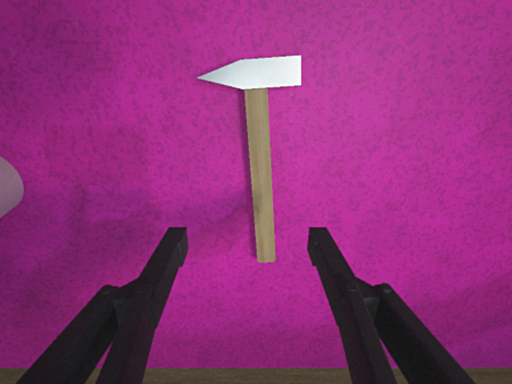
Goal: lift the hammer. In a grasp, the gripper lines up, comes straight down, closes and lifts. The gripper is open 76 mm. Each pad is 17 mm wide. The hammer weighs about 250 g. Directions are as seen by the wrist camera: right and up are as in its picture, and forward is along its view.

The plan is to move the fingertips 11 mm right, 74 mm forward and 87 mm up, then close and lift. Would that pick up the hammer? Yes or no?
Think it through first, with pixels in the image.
Open fingertips: (220, 127) and (304, 128)
Their height above the table: 5 mm
Way in: clear.
The fingers overlap it by 11 mm from their tips.
Width at the pads: 20 mm
Once gripped, the pads press on it head-on.
Weight: about 250 g
Center of mass: (258, 89), 33 mm horizontally from the middle of where it's gripped
The pads can hold that.
Answer: Yes

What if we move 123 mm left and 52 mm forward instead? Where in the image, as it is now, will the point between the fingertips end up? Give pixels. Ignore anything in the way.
(100, 227)

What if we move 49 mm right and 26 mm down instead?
(325, 279)
